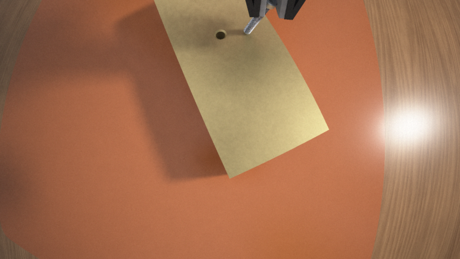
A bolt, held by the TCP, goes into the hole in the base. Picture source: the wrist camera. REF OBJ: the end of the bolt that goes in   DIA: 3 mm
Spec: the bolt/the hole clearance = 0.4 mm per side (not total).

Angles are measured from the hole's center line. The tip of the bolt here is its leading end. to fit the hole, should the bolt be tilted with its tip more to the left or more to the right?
right

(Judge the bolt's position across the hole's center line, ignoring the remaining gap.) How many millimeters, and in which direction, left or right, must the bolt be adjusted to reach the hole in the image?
10.3 mm, left

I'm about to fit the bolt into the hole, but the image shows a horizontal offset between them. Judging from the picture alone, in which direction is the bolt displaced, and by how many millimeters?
Right, 10.3 mm.

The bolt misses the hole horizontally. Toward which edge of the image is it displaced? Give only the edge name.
right

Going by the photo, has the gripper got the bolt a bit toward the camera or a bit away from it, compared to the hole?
A bit away from the camera, 1.6 mm.

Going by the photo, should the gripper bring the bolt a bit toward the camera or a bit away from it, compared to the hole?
A bit toward the camera, 1.6 mm.

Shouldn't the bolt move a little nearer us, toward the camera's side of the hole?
Yes
